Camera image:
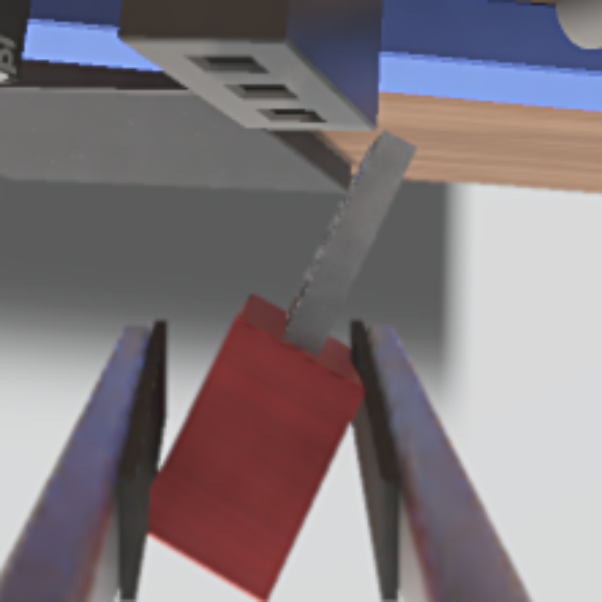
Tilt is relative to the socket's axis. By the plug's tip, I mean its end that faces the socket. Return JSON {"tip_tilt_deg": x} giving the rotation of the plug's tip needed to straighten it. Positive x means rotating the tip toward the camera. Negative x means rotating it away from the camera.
{"tip_tilt_deg": -7}

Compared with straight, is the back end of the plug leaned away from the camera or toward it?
Away from the camera

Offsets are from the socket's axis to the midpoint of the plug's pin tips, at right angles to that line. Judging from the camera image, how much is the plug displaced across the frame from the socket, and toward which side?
14 mm toward the right

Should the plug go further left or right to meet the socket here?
left

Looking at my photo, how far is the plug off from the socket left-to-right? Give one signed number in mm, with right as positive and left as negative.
+14 mm

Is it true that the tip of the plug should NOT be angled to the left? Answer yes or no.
no
